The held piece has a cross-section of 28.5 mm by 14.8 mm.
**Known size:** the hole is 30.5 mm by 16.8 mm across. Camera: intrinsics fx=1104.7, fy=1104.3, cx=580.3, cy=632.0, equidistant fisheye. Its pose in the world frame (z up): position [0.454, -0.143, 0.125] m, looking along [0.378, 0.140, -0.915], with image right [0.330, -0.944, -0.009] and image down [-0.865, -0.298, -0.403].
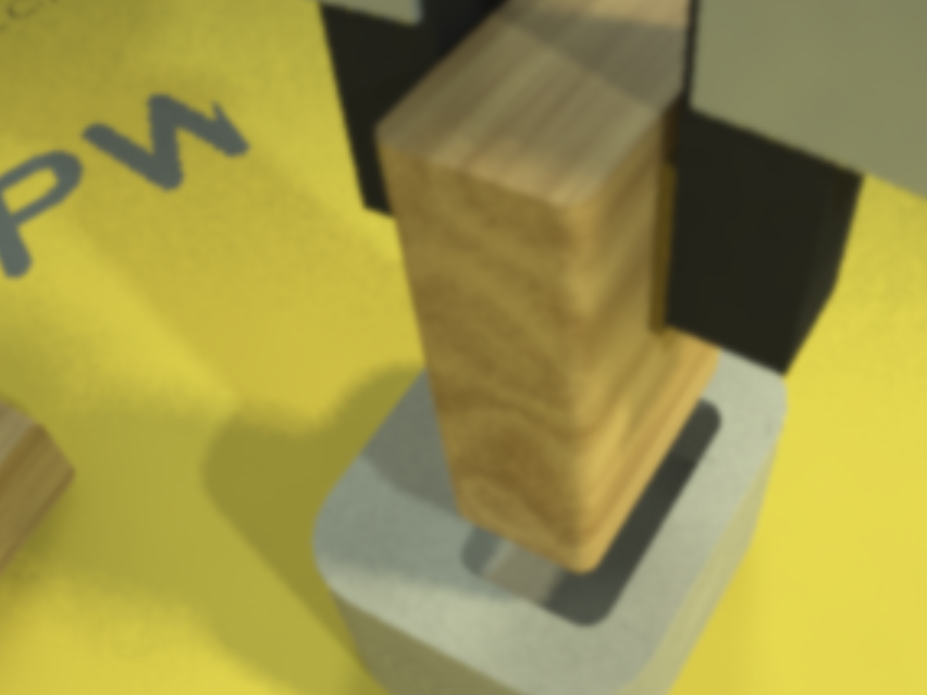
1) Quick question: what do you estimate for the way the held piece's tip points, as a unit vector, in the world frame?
[0.01, -0.01, -1.00]
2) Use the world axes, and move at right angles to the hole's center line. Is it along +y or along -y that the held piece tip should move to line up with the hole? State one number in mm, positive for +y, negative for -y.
-0.4
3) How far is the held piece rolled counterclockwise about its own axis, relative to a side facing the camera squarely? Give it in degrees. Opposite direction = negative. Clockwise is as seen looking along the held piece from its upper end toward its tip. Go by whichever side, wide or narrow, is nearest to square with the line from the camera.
-29
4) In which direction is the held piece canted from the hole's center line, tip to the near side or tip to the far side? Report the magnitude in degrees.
0°
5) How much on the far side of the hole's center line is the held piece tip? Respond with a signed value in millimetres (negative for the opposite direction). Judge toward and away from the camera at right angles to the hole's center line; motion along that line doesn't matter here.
0.1
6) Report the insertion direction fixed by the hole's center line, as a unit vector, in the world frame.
[0.00, 0.00, -1.00]
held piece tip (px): (591, 430)
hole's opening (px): (595, 482)
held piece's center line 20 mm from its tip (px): (590, 295)
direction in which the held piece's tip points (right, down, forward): [0.02, 0.40, 0.92]
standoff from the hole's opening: 9.5 mm
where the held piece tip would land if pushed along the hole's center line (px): (591, 482)
